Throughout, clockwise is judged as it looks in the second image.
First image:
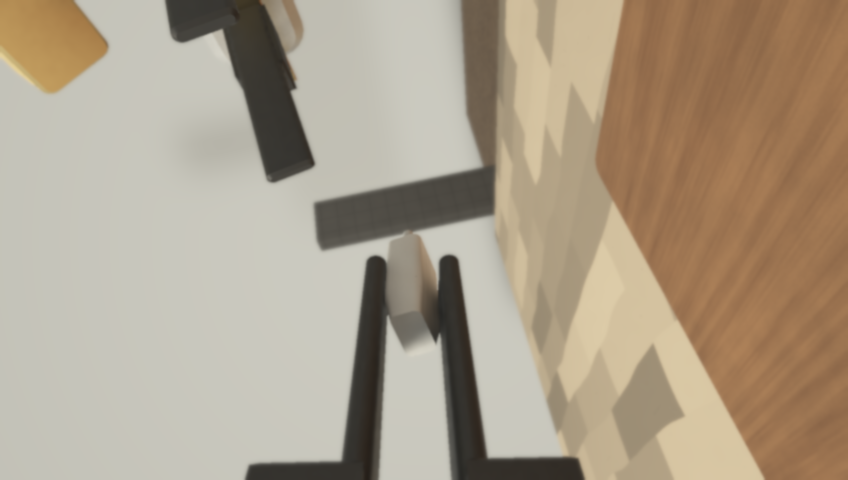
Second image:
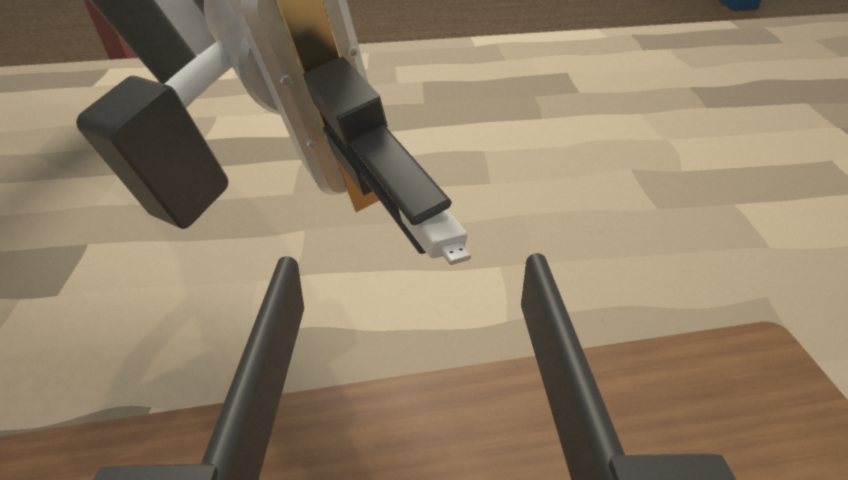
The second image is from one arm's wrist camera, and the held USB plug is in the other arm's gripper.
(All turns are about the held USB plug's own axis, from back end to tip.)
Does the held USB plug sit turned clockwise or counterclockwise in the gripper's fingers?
Clockwise
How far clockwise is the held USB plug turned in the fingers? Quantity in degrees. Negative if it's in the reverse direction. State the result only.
19.6
